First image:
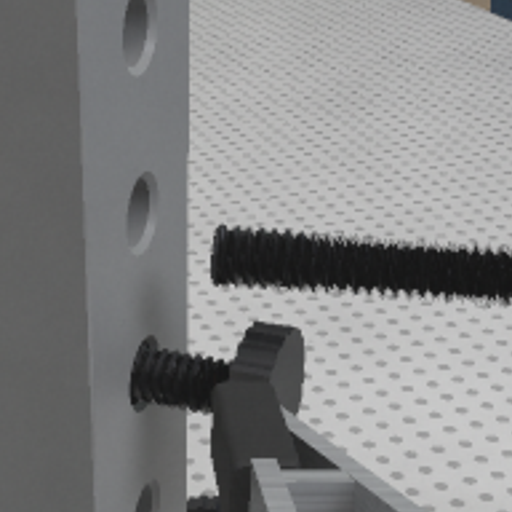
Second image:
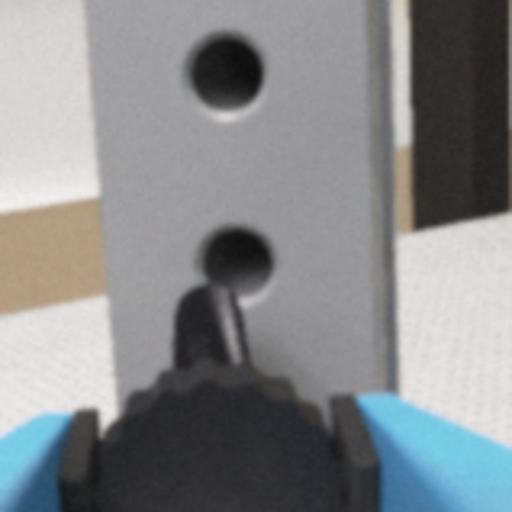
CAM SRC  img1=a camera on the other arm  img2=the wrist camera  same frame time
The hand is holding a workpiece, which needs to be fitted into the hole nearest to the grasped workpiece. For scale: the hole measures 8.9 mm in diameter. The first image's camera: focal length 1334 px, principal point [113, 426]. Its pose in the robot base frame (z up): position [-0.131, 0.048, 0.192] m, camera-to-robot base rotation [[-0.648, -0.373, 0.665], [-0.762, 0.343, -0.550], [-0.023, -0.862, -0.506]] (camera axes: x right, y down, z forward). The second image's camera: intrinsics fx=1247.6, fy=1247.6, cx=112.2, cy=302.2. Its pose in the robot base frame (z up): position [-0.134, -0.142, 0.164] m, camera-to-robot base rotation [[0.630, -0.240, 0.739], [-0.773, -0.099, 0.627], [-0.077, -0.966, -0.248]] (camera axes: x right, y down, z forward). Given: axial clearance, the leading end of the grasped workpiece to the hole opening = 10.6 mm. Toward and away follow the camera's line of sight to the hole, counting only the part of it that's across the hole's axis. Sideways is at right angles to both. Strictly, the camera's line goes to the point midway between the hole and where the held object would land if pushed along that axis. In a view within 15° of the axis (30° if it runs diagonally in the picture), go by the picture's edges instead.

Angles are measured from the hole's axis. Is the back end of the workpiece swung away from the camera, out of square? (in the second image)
No
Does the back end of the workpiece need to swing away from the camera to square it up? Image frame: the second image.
Yes
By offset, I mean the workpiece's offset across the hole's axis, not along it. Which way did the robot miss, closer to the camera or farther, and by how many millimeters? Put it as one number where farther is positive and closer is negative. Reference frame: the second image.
+3.9 mm
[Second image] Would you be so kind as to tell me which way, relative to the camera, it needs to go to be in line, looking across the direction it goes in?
Toward the camera
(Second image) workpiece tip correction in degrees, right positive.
8
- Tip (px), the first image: [215, 255]
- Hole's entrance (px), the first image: [142, 213]
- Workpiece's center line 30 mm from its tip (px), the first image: [463, 273]
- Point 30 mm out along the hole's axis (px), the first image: [374, 245]
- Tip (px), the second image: [208, 315]
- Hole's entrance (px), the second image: [236, 265]
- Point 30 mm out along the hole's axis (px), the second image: [196, 335]
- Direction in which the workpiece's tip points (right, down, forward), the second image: [0.06, -0.25, 0.97]
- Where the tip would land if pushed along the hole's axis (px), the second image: [221, 292]
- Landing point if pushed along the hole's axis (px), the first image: [137, 243]
